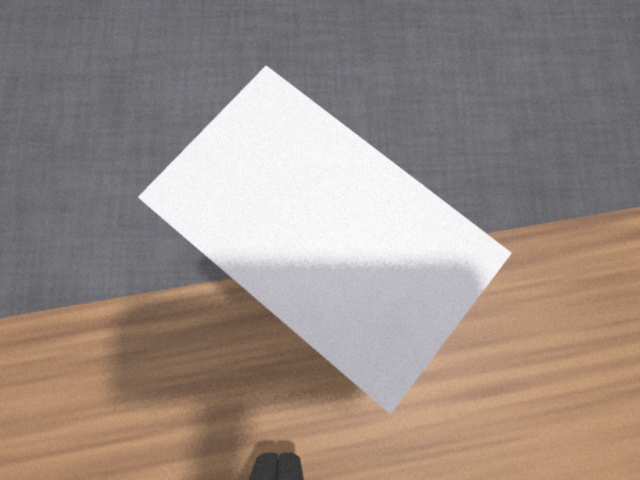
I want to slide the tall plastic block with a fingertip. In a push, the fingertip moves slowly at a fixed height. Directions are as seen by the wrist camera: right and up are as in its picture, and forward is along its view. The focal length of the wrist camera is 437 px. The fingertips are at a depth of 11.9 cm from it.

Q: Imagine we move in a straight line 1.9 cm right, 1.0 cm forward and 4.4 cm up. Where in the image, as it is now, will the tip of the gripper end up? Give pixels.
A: [345, 294]

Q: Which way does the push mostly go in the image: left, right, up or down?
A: up

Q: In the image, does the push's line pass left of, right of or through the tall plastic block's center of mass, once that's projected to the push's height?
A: Right of it

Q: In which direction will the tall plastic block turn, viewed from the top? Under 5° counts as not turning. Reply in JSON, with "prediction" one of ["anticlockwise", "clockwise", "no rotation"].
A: {"prediction": "anticlockwise"}
